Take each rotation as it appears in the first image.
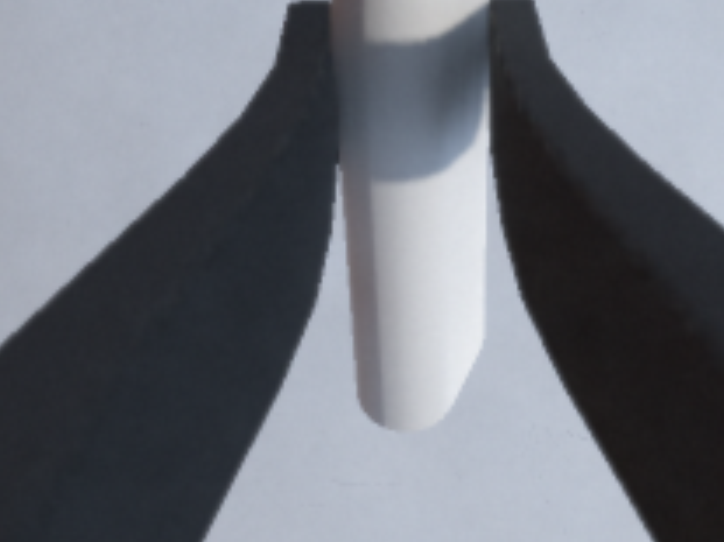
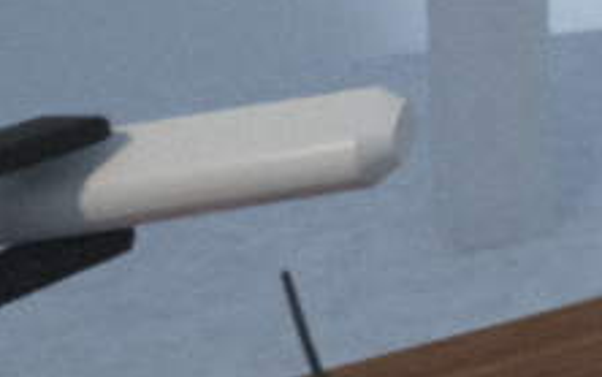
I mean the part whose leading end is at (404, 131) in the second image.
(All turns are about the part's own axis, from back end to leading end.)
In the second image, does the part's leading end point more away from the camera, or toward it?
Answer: Toward
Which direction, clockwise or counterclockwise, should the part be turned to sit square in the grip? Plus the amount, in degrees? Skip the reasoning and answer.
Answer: Counterclockwise, 26 deg
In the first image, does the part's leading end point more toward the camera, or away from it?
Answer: Away
